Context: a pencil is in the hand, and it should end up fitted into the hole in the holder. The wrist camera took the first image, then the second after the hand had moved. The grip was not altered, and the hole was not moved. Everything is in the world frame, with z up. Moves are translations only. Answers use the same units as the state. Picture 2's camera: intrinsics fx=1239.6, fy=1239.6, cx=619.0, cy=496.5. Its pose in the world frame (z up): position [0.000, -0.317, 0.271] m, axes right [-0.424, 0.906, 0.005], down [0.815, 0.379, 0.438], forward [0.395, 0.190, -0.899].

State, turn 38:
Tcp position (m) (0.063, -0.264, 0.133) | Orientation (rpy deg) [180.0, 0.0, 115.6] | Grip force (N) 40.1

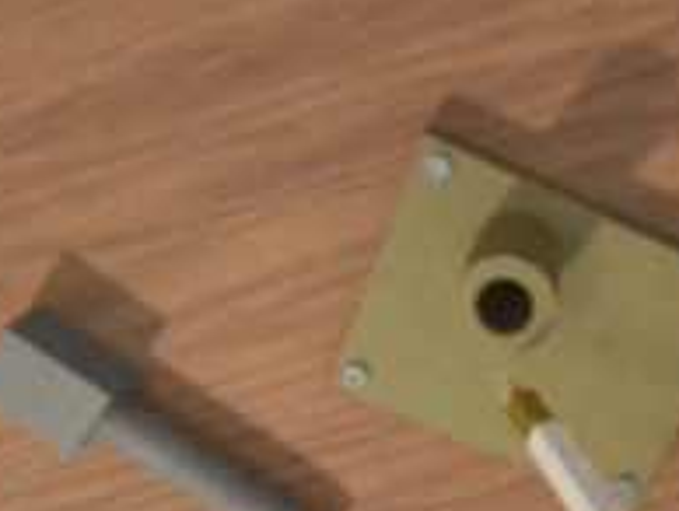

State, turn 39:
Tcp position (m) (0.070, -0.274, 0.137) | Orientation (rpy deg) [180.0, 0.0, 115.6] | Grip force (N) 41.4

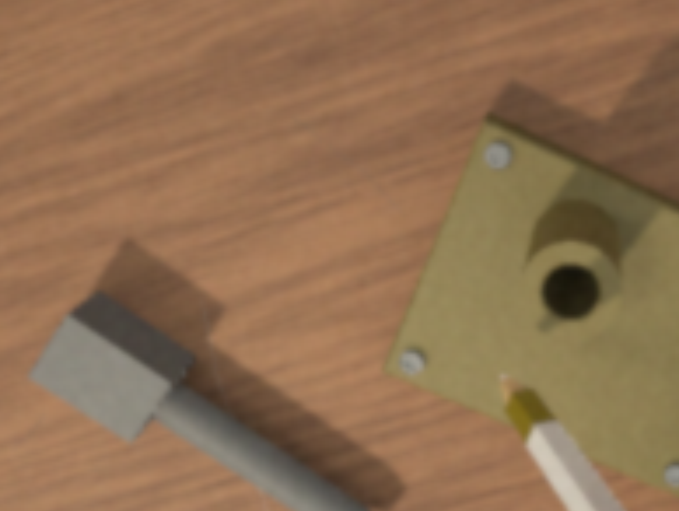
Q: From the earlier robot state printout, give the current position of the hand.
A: (0.070, -0.274, 0.137)
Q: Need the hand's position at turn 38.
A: (0.063, -0.264, 0.133)
